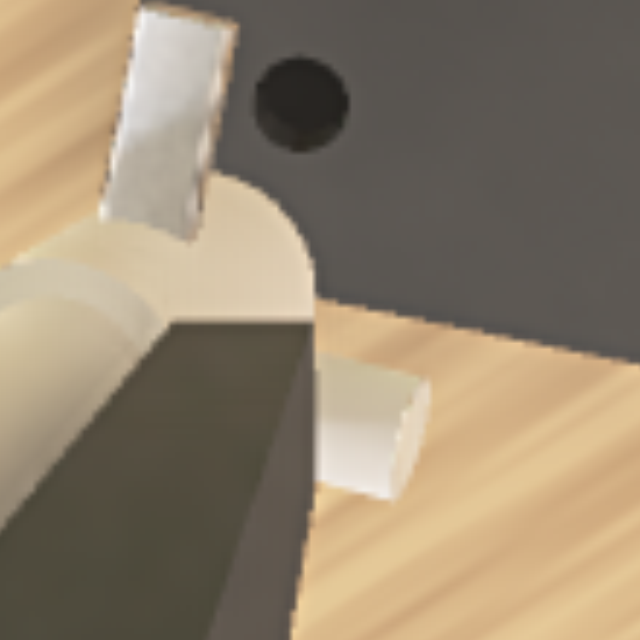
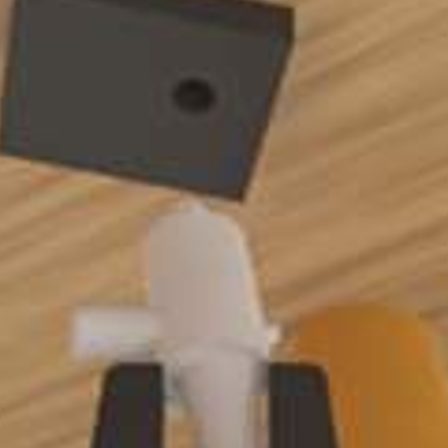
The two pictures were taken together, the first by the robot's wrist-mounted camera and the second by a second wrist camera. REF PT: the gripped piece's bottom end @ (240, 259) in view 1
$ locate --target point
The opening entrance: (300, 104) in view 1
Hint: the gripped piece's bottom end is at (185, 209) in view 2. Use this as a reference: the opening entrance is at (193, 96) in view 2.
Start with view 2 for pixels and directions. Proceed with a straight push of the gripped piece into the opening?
Not yet. Swing the gripped piece's rear end 11.8° left, pivoting on its tip. Shift the gripped piece 0.7 mm left and 3.4 mm away from the camera. Then guide it straight in.
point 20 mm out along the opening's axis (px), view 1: (268, 175)
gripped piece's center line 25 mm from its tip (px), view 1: (61, 390)
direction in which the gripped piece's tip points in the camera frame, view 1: [0.15, -0.14, 0.98]
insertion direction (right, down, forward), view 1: [-0.05, -0.16, 0.99]
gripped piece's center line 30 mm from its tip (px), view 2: (223, 412)
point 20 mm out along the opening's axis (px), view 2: (181, 202)
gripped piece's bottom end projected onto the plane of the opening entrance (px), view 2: (201, 76)
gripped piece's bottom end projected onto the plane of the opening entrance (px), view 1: (284, 160)
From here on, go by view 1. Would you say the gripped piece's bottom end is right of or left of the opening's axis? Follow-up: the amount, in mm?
left, 1.1 mm
